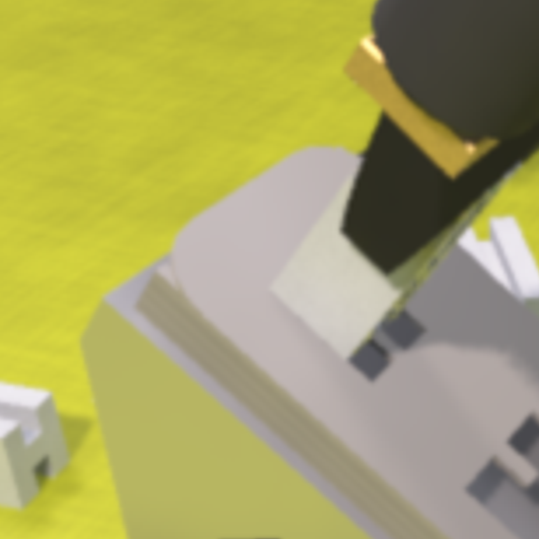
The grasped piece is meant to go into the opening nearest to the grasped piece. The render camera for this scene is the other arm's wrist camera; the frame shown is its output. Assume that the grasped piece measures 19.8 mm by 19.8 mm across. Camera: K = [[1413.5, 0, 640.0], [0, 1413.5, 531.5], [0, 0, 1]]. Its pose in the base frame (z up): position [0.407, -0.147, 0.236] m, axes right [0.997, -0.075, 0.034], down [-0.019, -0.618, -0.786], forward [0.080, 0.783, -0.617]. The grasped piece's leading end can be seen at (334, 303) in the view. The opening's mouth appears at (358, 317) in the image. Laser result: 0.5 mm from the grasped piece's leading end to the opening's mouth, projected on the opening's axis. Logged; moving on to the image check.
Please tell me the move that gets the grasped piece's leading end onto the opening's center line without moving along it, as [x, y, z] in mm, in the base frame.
[4.6, 0.2, -3.0]
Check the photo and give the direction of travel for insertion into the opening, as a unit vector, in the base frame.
[-0.53, 0.26, -0.81]
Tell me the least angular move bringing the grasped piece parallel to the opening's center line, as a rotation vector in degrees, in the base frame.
[1, -1, -1]
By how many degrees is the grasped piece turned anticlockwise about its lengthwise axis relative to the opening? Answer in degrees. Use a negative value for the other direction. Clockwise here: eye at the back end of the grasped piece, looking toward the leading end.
0
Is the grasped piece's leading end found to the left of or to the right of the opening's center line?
Left
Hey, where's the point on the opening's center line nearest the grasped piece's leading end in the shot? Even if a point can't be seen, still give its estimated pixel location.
(359, 315)
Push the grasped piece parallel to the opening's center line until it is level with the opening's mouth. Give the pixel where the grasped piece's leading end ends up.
(333, 304)
